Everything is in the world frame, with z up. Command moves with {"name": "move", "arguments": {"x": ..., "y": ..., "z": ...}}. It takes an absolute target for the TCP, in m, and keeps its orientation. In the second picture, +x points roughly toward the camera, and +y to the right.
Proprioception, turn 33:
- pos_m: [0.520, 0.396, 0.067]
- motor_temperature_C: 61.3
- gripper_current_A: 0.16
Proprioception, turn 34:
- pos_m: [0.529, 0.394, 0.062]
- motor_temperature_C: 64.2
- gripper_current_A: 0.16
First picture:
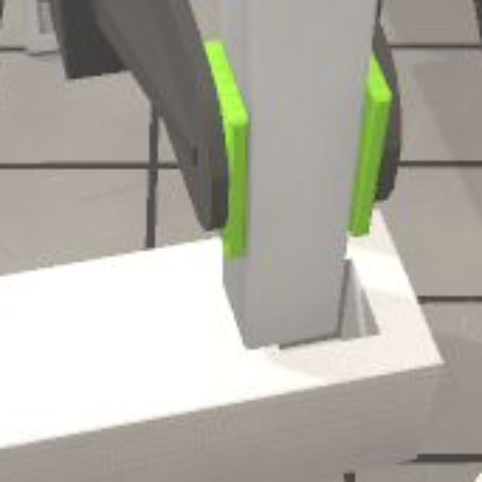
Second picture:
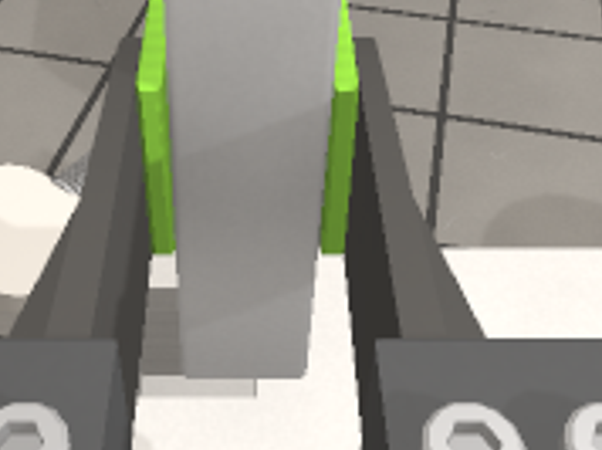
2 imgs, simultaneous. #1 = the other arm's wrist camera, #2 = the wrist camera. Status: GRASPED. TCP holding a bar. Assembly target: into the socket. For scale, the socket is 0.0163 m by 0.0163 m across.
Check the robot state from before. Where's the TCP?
[0.529, 0.394, 0.062]

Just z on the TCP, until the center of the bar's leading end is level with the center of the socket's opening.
{"name": "move", "arguments": {"x": 0.529, "y": 0.394, "z": 0.060}}

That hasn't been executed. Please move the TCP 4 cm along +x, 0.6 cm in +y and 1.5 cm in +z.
{"name": "move", "arguments": {"x": 0.569, "y": 0.400, "z": 0.077}}
